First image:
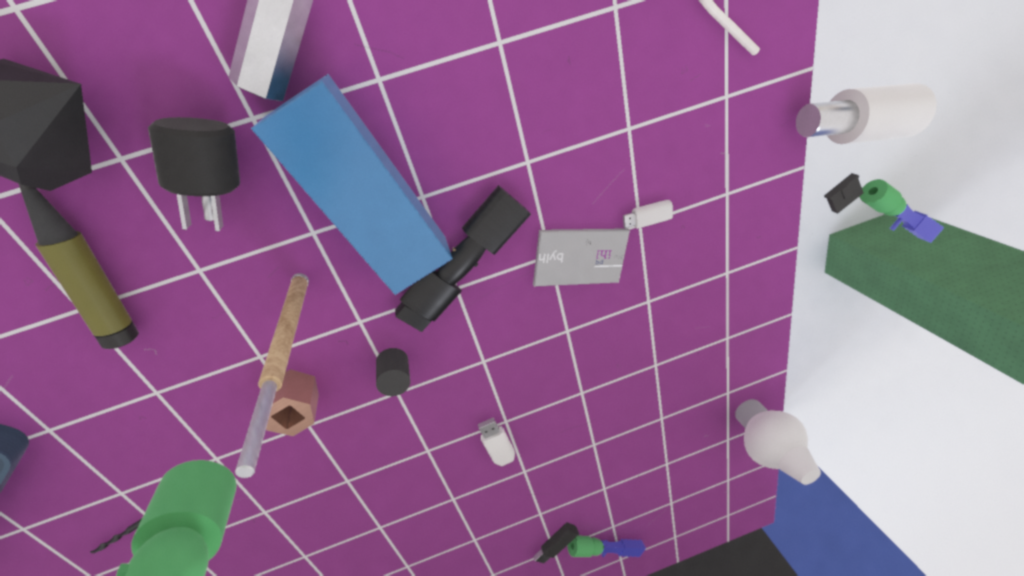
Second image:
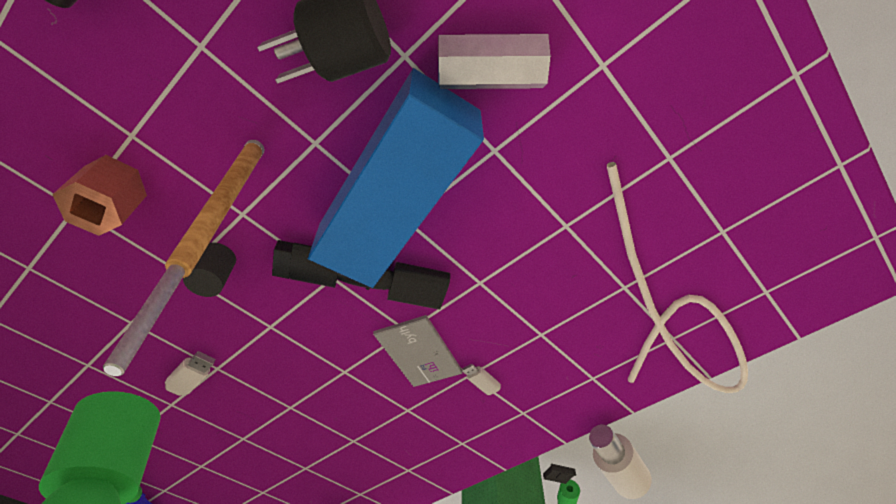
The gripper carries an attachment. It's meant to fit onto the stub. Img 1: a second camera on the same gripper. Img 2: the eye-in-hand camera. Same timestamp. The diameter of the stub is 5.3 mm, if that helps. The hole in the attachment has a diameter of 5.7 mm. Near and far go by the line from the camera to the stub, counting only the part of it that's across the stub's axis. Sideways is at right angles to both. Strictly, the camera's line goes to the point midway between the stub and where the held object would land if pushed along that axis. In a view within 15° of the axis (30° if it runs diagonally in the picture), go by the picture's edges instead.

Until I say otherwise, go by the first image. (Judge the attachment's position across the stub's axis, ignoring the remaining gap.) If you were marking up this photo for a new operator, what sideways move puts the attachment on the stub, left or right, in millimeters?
Right, 9.9 mm
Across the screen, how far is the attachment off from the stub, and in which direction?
9.9 mm to the left
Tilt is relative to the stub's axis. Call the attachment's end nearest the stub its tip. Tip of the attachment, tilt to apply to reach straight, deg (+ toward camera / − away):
9°
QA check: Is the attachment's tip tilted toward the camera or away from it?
The tip is tilted 9° away from the camera.
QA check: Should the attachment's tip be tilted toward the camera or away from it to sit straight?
The tip should be tilted 9° toward the camera.
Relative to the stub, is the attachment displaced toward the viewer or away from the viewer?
Toward the viewer
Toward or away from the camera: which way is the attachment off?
Toward the camera
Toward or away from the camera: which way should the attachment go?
Away from the camera
